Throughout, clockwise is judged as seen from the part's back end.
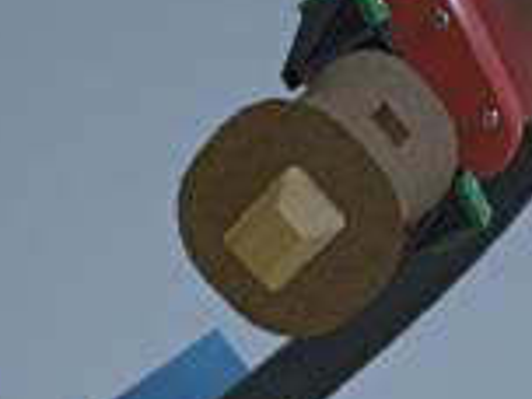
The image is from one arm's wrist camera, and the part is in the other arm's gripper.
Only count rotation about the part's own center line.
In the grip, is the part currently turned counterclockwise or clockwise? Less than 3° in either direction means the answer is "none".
Clockwise
